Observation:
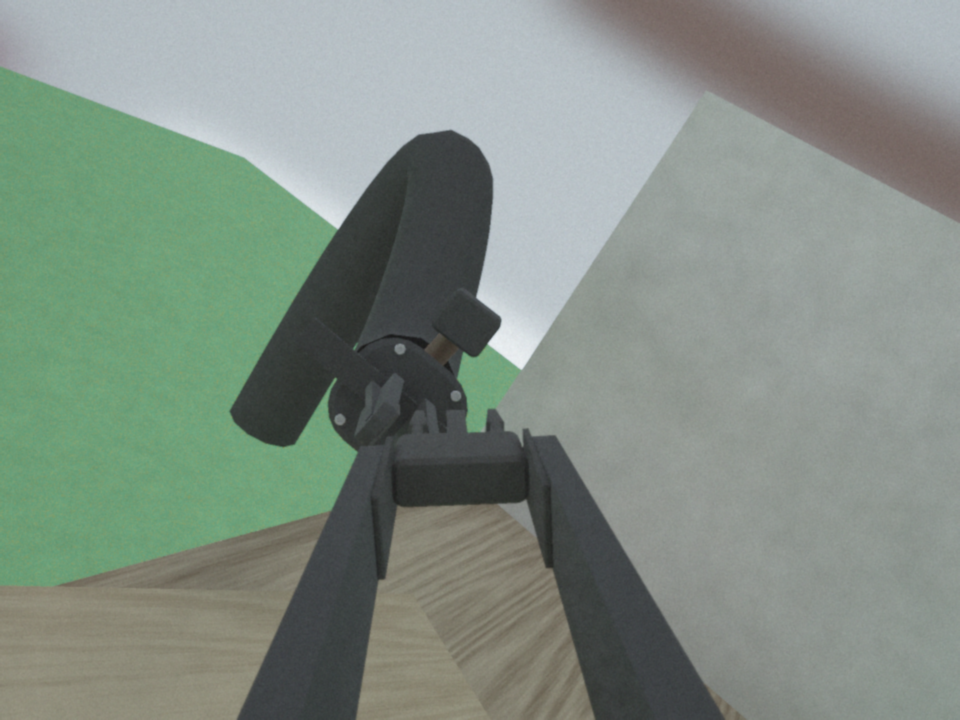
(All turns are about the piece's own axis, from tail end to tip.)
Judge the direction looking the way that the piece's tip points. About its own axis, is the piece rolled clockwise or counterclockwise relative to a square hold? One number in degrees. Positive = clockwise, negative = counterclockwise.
+2
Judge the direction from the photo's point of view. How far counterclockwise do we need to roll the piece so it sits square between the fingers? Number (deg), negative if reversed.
+2
